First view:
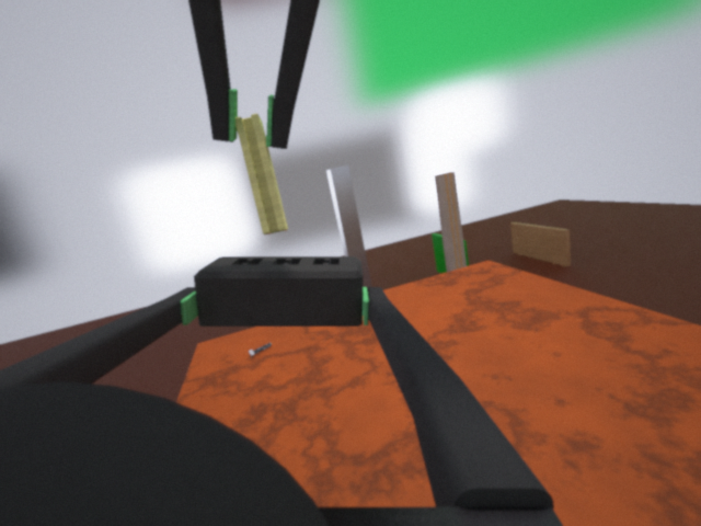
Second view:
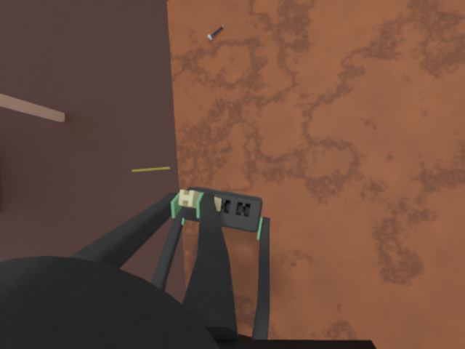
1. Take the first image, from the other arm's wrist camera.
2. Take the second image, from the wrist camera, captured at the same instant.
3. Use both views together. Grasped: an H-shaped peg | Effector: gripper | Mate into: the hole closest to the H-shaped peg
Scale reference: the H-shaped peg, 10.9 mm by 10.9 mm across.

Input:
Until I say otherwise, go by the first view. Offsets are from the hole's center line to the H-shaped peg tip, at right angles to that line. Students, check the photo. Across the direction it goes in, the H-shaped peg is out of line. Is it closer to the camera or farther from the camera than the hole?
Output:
Farther
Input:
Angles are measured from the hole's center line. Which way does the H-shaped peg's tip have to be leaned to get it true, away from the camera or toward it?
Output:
Away
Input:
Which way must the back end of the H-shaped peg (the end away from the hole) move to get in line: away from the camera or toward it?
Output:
Toward it
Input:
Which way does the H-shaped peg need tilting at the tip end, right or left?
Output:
Left
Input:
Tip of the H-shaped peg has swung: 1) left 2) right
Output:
2
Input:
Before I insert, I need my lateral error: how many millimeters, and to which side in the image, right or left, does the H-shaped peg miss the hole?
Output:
4.6 mm, left
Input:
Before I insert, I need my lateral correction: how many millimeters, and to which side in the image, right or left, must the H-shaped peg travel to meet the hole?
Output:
4.6 mm, right
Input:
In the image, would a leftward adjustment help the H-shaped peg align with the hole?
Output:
No
